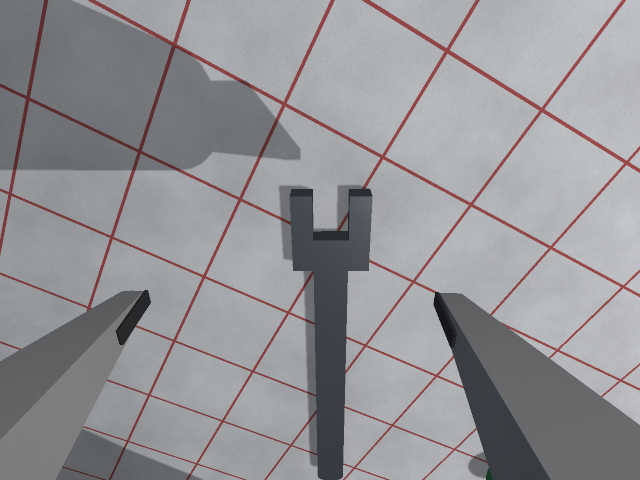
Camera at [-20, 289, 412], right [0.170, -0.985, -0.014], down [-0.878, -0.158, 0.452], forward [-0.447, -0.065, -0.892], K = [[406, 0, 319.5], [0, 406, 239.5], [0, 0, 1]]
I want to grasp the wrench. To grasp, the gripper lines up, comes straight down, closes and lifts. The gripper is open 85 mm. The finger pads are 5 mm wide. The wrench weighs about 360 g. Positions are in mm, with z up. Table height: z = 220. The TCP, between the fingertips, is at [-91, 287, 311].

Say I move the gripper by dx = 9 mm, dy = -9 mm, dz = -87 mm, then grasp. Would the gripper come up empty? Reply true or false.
true

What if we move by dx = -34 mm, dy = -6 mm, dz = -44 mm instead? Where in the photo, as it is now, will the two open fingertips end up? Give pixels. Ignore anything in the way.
[203, 302] and [399, 303]

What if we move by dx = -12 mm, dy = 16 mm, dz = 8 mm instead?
[85, 337] and [376, 339]

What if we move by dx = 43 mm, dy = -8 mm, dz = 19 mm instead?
[150, 186] and [554, 187]

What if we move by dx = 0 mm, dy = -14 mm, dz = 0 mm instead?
[195, 302] and [478, 304]

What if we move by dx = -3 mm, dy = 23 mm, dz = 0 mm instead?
[70, 291] and [355, 293]

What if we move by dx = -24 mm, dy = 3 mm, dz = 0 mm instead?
[143, 354] and [404, 356]
